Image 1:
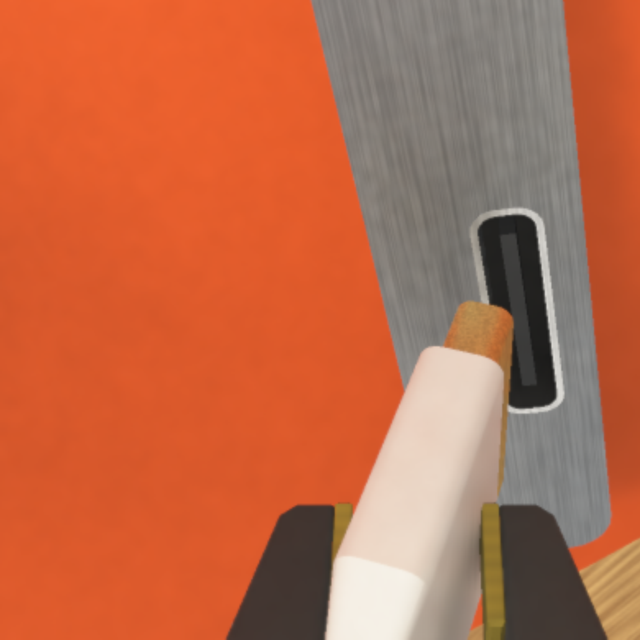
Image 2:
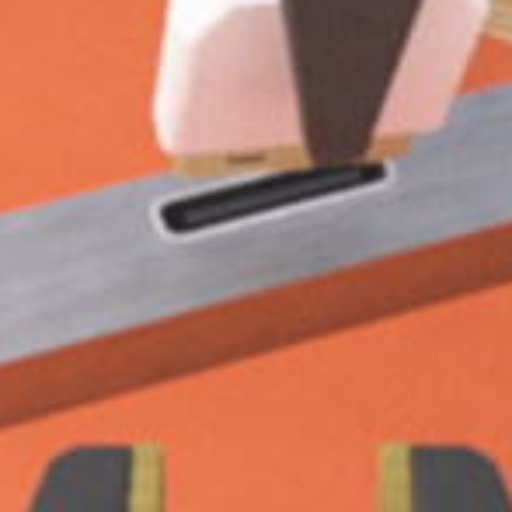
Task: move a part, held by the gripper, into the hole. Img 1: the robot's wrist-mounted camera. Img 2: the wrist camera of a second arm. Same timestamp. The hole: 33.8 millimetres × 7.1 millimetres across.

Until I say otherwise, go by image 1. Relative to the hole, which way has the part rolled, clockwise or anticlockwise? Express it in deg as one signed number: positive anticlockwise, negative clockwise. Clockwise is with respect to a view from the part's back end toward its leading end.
-9
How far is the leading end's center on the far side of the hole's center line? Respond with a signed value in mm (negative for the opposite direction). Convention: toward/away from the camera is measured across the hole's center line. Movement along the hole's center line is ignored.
0.5
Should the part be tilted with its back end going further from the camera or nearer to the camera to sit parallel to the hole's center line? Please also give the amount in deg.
2 deg nearer
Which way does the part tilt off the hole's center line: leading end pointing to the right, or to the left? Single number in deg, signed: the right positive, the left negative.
18
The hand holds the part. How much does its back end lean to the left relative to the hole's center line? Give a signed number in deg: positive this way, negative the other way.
18
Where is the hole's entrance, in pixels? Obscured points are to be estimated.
(519, 318)
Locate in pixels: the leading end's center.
(482, 398)
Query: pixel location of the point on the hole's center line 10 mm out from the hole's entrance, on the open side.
(525, 374)
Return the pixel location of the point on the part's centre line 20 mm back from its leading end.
(433, 535)
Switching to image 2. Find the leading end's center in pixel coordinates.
(290, 149)
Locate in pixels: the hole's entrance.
(274, 192)
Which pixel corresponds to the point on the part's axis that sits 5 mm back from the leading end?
(295, 131)
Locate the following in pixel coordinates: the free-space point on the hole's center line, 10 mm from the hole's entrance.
(275, 140)
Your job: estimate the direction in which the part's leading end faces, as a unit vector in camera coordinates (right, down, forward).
[-0.13, 0.54, 0.83]
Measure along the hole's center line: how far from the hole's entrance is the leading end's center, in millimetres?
13.1 mm
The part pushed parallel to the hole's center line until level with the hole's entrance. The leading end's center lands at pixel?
(289, 217)
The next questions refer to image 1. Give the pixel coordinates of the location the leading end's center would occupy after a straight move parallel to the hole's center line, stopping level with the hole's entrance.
(478, 323)
